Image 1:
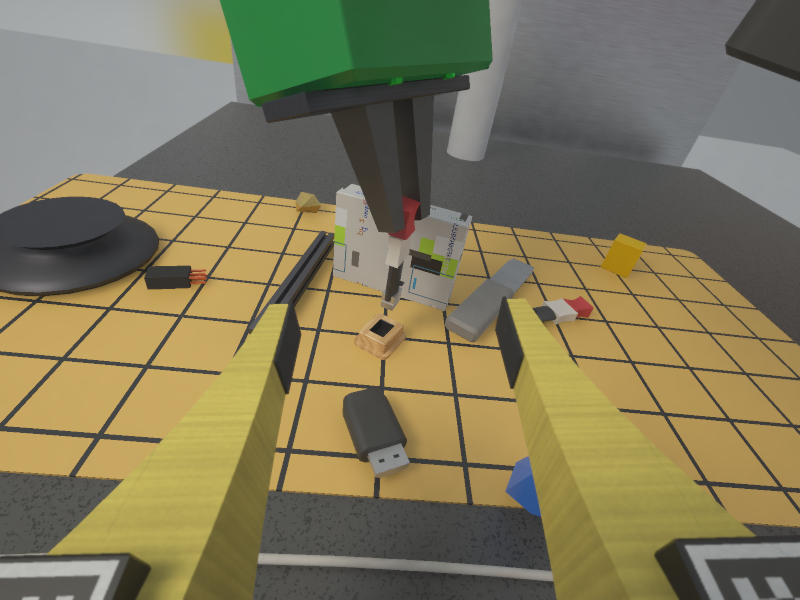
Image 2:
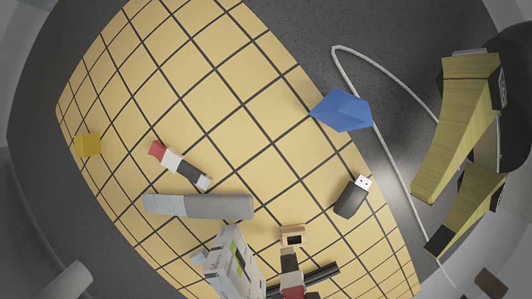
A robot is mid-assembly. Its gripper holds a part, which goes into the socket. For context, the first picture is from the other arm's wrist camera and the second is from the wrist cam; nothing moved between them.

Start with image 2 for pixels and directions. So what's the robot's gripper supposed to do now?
Roll the part 7.9° clockwise, as seen from its tail end. Move the part 6.9 mm to the right. Then guide it straight in.
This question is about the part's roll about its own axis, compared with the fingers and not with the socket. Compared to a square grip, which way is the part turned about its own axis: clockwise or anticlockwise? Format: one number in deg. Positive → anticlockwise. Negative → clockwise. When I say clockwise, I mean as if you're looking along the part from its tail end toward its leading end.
+15.2
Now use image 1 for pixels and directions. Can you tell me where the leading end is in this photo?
[390, 303]
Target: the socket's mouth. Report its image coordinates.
[382, 327]
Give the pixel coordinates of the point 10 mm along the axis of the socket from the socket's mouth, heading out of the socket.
[384, 313]
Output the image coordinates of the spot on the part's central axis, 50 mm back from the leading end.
[404, 217]
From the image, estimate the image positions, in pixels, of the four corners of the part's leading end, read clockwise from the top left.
[387, 296], [399, 301], [392, 311], [380, 306]
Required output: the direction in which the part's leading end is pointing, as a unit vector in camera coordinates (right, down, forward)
[-0.14, 0.77, 0.62]
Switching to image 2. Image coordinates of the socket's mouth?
[294, 240]
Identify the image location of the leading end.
[287, 250]
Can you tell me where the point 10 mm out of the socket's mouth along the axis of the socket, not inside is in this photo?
[295, 247]
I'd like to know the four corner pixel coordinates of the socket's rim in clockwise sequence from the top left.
[287, 237], [300, 235], [301, 243], [287, 245]
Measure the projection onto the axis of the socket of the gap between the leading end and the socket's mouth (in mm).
11.6 mm
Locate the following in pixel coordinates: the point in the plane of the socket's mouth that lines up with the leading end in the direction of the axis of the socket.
[286, 242]
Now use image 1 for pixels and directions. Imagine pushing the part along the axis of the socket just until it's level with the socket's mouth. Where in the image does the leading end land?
[387, 320]
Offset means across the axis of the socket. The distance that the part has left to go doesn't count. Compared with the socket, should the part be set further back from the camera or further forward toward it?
Further forward
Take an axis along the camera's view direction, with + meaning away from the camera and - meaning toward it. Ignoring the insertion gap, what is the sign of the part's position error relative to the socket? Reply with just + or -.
+
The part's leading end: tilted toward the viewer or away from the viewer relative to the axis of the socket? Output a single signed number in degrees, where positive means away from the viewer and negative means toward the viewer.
+0.9
